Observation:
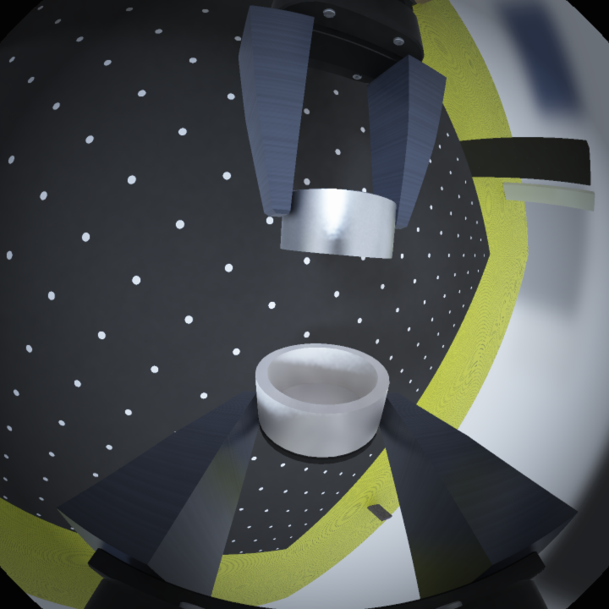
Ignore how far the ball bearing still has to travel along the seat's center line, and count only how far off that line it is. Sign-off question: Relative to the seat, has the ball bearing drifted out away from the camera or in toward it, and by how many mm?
Out away from the camera, 12 mm
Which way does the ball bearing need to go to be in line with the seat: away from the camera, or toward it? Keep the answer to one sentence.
It needs to go toward the camera.
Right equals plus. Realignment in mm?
-2 mm
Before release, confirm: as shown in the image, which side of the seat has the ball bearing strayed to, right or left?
Right
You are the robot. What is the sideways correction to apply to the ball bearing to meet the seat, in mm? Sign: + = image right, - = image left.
-2 mm
